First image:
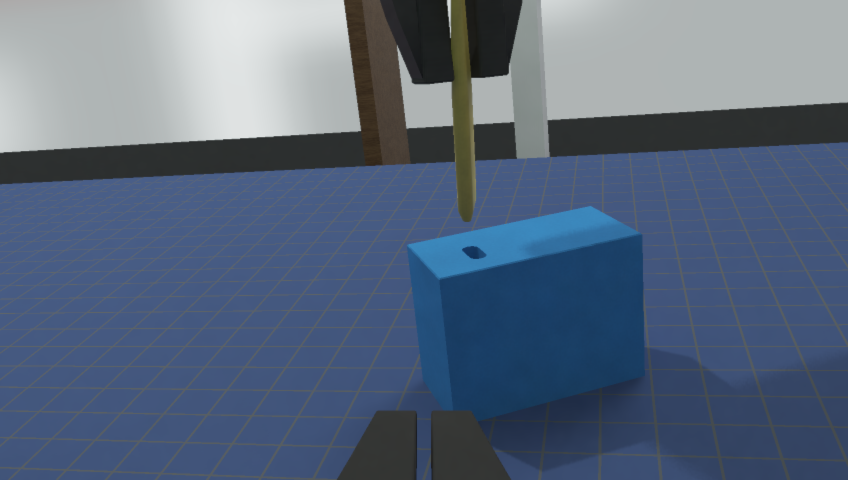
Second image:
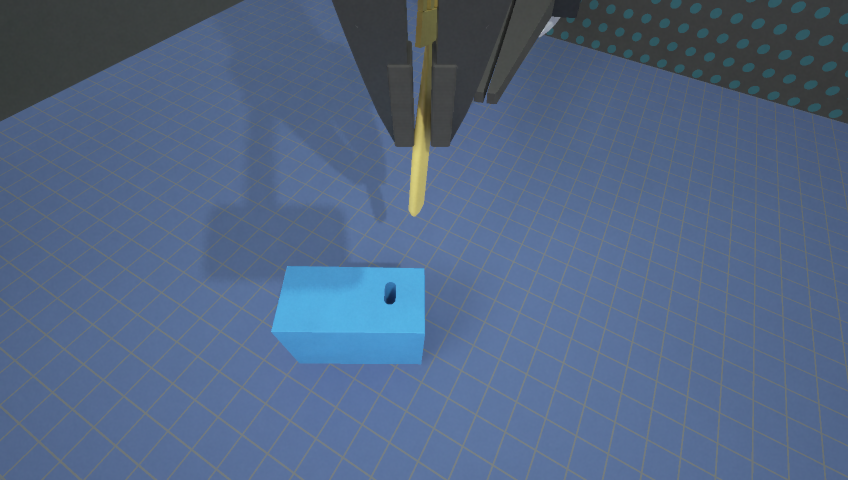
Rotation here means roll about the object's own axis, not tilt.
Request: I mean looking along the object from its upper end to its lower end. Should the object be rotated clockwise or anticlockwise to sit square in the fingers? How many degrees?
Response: 27.2 degrees anticlockwise
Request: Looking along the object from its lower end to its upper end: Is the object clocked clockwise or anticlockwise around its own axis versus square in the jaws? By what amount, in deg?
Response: 27.2 degrees anticlockwise
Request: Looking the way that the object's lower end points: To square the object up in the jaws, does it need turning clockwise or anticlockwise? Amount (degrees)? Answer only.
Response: 27.2 degrees anticlockwise
